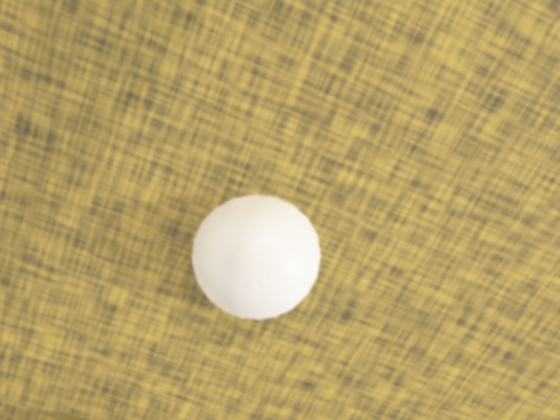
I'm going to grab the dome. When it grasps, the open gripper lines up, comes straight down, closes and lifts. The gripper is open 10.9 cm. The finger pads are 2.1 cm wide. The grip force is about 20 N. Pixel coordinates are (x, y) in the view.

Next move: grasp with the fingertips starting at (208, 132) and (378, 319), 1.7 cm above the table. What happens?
It slips out of the fingers as they lift.
